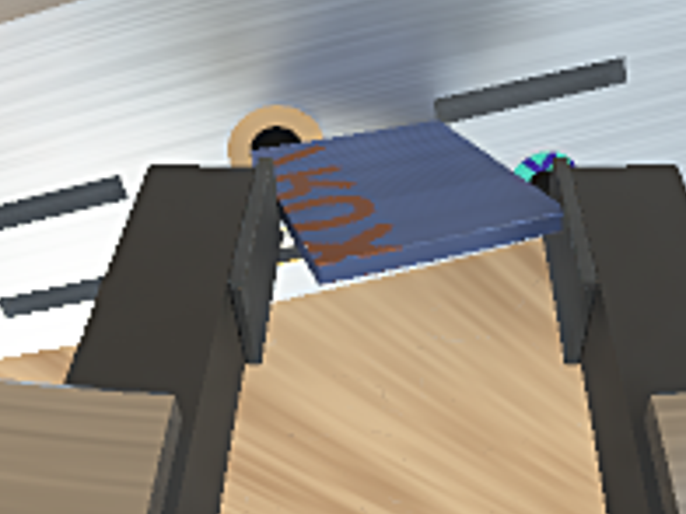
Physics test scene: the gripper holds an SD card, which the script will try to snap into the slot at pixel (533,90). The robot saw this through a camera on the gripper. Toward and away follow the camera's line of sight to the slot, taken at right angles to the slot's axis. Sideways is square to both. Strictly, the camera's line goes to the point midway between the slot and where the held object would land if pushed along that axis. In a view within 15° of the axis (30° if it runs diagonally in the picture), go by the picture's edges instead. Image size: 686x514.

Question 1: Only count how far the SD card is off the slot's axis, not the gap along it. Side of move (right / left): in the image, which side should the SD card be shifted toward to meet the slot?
Right
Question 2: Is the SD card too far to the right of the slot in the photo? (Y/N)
N
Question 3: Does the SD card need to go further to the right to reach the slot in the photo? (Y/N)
Y
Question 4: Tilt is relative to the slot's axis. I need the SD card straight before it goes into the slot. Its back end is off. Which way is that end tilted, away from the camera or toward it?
Toward the camera.
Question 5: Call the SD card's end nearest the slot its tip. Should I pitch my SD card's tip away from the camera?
No.
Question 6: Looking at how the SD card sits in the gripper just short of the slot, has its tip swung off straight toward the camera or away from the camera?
Its tip has swung 4.3° away from the camera.
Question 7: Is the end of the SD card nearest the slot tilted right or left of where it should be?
left
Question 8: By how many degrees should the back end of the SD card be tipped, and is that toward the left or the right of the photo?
14.2°, toward the left.
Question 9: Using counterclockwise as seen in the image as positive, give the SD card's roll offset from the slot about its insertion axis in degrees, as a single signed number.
-9.5
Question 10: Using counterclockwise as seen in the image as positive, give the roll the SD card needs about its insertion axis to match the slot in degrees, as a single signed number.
9.5
